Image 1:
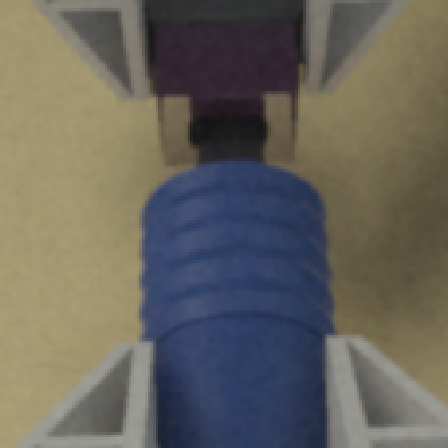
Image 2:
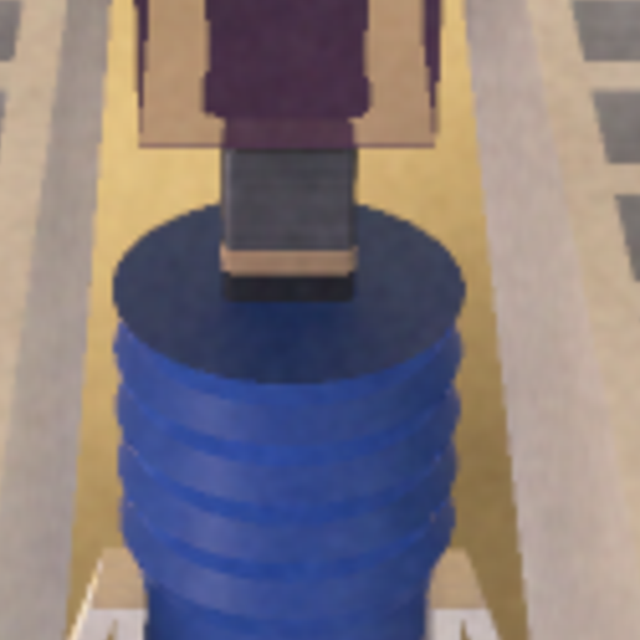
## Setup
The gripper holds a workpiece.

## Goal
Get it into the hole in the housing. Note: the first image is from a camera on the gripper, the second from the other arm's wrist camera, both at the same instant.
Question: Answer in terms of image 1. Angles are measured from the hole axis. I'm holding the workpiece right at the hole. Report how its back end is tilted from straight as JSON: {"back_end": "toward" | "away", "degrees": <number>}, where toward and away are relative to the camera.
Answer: {"back_end": "toward", "degrees": 4}

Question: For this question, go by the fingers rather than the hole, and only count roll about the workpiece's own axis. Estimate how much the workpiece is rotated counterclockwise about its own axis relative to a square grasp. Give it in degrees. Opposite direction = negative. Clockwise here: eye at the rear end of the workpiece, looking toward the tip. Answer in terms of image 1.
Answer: 0

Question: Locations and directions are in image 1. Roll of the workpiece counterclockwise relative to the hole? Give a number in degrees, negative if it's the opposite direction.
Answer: 0

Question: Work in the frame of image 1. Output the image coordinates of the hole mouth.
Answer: (228, 132)

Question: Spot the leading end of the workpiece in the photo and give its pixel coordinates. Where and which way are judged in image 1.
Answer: (230, 153)

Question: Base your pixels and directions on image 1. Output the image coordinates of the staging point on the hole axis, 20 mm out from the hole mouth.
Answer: (233, 277)

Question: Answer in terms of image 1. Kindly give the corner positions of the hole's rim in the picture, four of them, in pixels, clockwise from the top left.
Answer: (189, 119), (266, 117), (265, 145), (191, 148)

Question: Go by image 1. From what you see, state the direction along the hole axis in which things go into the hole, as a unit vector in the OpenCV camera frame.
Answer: [-0.03, -0.91, 0.42]

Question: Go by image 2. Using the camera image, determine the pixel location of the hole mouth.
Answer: (285, 91)

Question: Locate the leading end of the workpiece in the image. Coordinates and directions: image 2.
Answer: (289, 133)

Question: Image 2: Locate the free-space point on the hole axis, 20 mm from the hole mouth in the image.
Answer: (283, 367)

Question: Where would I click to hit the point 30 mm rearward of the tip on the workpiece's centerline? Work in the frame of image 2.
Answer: (286, 548)

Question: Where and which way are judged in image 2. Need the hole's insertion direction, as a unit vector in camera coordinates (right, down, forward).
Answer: [0.00, -0.88, -0.48]

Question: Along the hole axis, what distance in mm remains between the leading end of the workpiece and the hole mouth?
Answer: 3 mm

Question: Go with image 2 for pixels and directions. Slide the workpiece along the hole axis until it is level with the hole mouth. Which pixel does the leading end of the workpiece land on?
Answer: (289, 90)

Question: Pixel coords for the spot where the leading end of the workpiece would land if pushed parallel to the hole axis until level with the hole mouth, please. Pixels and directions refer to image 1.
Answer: (229, 133)
